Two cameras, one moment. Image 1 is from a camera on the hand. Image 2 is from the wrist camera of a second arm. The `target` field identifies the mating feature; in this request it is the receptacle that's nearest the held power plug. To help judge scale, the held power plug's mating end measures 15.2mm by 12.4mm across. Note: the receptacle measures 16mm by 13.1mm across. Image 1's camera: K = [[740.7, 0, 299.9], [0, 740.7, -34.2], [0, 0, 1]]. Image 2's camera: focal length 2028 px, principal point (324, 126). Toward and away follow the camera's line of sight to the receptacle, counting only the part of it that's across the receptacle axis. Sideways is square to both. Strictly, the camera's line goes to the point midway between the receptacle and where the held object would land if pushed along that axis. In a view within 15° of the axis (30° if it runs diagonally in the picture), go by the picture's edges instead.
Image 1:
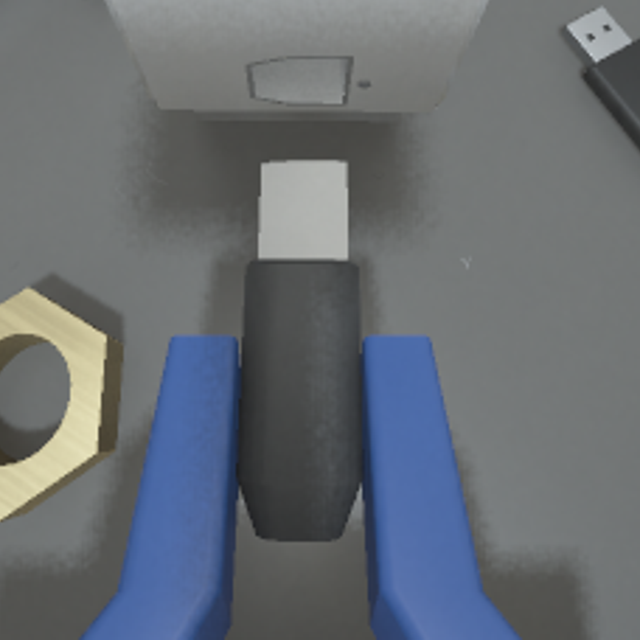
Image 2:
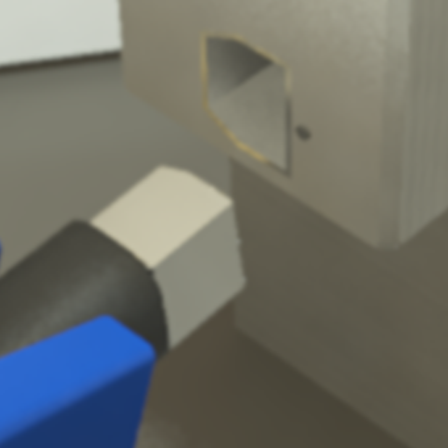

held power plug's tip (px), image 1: (303, 170)
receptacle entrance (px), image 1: (299, 82)
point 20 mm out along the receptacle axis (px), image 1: (297, 226)
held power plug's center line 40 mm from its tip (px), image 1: (299, 486)
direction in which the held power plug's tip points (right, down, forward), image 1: [0.02, -0.90, 0.44]
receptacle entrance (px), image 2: (246, 96)
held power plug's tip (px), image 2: (203, 219)
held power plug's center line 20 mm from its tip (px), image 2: (81, 318)
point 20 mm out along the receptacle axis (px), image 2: (123, 180)
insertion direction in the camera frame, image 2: [0.67, -0.48, 0.56]
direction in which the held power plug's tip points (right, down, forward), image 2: [0.68, -0.55, 0.49]
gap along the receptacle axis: 9 mm
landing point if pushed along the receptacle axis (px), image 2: (252, 183)
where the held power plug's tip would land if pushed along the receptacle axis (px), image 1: (304, 116)
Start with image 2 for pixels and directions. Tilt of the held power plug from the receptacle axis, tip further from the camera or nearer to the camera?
nearer
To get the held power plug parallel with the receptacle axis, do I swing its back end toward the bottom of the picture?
no
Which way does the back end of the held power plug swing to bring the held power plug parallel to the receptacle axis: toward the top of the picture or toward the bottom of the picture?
up
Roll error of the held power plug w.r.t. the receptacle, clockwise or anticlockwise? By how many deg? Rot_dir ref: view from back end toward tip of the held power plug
0°
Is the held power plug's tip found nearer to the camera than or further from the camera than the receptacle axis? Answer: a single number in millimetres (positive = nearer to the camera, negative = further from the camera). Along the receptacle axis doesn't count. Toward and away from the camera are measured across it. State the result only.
-10
